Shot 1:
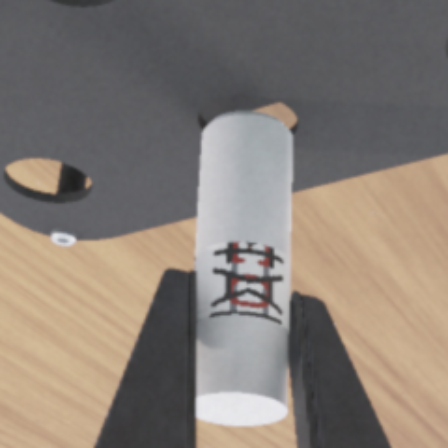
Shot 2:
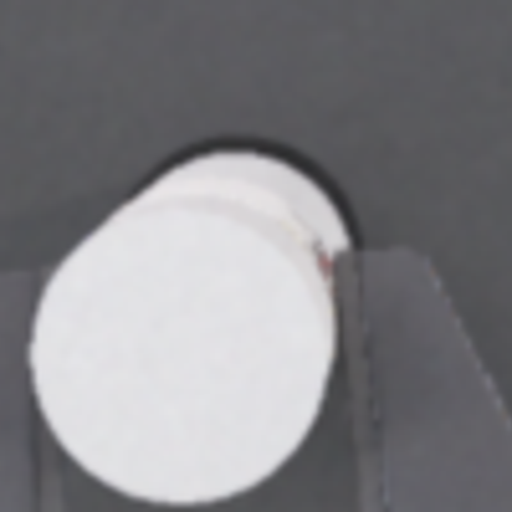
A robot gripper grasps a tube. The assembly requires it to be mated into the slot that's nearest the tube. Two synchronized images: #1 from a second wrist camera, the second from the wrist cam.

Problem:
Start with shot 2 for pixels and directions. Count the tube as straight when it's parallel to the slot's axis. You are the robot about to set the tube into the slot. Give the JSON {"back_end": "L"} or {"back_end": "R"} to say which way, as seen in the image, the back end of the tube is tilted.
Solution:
{"back_end": "L"}
